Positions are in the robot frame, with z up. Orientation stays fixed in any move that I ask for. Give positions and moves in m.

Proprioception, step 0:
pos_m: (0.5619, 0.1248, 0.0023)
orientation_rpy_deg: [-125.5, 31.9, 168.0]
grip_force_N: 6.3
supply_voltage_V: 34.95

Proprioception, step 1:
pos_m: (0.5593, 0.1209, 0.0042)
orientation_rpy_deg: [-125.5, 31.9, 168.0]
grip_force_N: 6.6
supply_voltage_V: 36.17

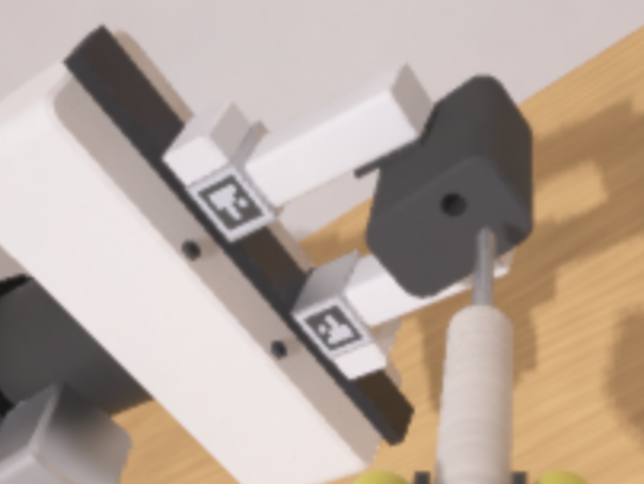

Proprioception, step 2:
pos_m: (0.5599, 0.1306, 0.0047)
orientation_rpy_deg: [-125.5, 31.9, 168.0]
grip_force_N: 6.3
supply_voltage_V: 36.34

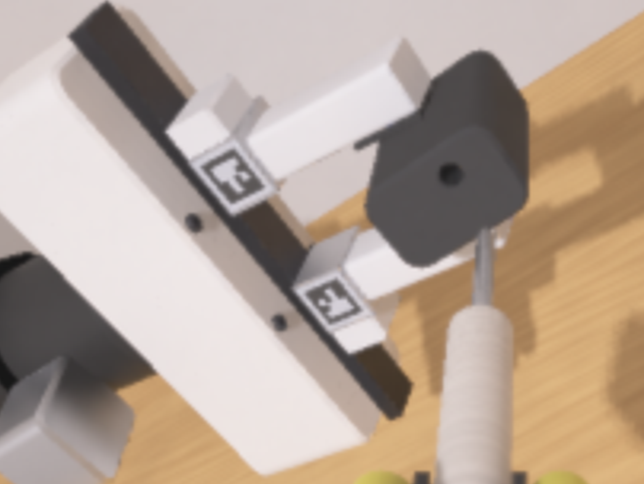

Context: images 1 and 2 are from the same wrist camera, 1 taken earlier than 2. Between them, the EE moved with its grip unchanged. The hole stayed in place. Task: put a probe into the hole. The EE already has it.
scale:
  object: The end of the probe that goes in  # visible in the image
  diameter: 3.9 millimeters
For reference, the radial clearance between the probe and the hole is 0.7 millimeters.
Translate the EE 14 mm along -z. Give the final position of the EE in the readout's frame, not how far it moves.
(0.5599, 0.1306, -0.0093)
